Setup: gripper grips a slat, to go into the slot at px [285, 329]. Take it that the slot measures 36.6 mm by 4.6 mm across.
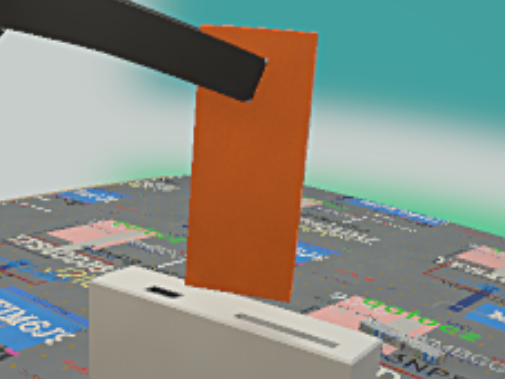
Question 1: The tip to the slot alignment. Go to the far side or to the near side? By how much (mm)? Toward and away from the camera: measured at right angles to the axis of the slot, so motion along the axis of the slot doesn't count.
10 mm to the near side
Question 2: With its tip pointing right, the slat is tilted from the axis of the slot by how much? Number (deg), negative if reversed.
0
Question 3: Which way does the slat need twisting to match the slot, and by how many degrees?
Clockwise, 18°
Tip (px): [237, 292]
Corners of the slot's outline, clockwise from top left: [232, 316], [240, 312], [340, 344], [333, 348]
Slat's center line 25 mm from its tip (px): [243, 218]
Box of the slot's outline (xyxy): [232, 312, 340, 348]
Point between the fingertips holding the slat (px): [261, 81]
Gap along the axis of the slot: 7 mm
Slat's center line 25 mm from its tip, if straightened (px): [243, 218]
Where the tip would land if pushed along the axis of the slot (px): [235, 313]
